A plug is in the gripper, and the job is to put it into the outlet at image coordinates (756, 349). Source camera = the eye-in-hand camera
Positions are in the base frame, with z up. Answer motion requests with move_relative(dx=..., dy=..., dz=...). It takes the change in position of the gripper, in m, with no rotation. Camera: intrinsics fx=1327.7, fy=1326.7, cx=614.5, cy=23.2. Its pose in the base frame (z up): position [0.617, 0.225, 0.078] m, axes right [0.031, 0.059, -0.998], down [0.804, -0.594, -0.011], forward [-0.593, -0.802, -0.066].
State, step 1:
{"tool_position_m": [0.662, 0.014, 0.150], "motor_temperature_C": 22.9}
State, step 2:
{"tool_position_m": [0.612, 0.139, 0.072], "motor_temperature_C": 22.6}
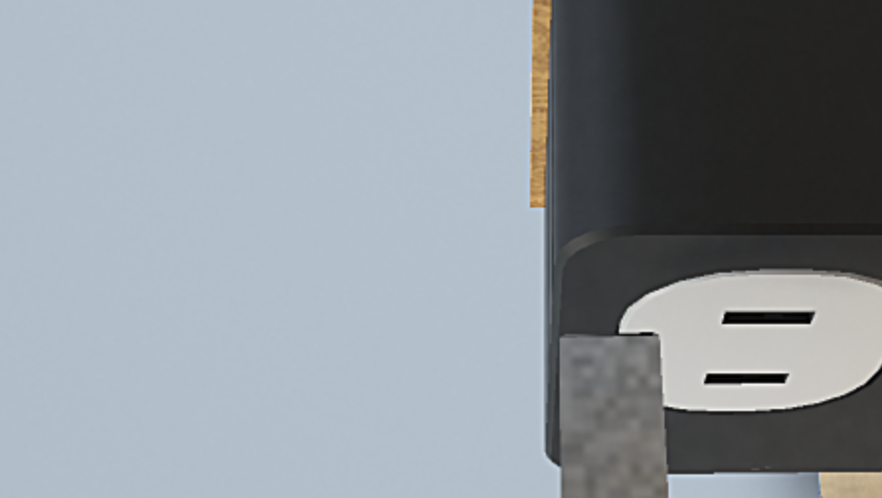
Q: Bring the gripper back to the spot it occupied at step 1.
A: move_relative(dx=0.050, dy=-0.125, dz=0.078)

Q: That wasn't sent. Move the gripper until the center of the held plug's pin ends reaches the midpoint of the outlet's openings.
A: move_relative(dx=-0.009, dy=-0.018, dz=-0.014)
